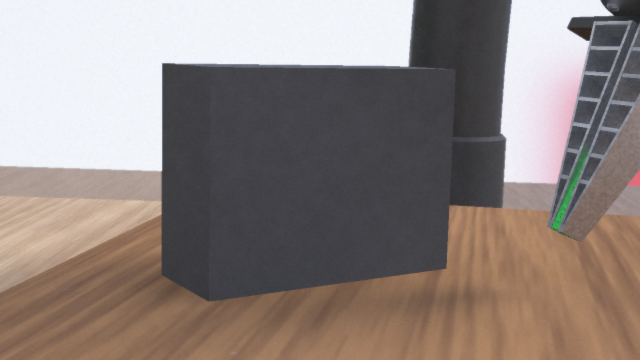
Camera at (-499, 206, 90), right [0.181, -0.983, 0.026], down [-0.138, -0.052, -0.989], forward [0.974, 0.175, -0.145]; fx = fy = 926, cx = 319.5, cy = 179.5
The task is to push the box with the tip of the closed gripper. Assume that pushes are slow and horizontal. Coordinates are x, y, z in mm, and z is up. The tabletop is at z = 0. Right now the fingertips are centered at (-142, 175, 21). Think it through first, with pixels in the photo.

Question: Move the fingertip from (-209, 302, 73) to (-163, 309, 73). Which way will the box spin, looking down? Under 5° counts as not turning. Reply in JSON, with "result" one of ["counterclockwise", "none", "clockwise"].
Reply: Center of mass: (310, 170)
Path: (189, 95) to (209, 88)
Looking along the push, its line passes 38 mm left of the center of mass.
Pushing on the left turns it clockwise.
Answer: {"result": "clockwise"}
